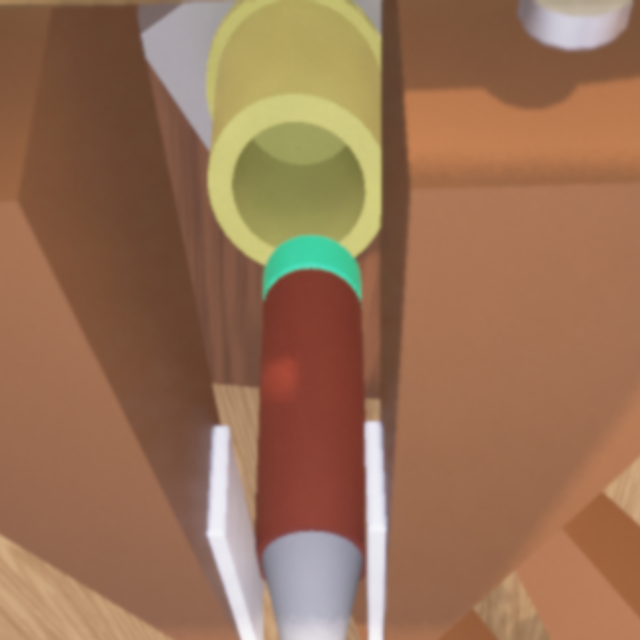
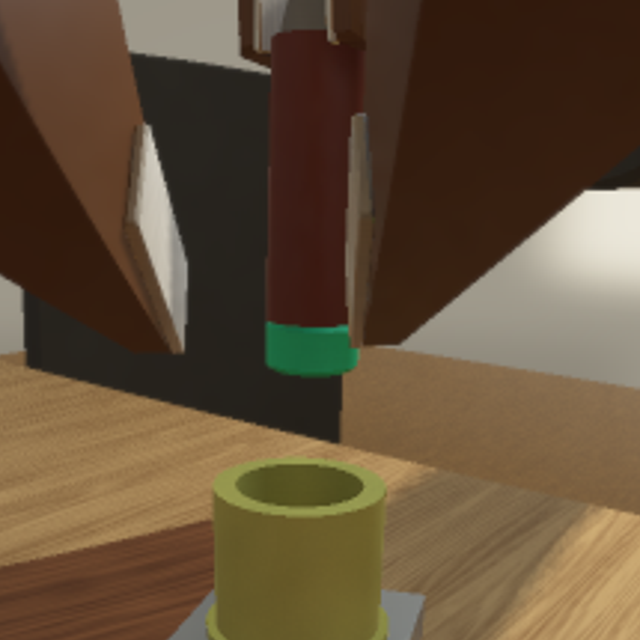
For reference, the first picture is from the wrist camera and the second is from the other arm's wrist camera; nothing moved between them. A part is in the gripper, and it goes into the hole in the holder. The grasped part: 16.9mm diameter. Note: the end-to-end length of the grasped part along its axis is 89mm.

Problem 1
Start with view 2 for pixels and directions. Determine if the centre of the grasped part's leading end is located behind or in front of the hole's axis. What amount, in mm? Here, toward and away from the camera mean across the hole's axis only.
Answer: in front, 2 mm

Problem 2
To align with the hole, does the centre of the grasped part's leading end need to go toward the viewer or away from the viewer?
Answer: away
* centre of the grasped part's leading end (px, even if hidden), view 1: [312, 276]
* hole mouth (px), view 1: [299, 192]
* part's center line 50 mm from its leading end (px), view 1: [312, 506]
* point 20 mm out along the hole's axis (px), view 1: [298, 265]
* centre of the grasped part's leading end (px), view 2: [311, 367]
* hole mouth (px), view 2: [299, 484]
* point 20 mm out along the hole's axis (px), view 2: [301, 382]
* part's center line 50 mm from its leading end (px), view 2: [317, 92]
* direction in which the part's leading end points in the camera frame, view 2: [-0.02, 0.97, 0.24]
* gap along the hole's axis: 23 mm
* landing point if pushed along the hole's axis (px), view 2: [309, 487]
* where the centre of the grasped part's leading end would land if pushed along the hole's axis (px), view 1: [312, 191]

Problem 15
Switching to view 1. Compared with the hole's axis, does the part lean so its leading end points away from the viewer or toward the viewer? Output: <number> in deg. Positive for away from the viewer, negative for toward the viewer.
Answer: 0
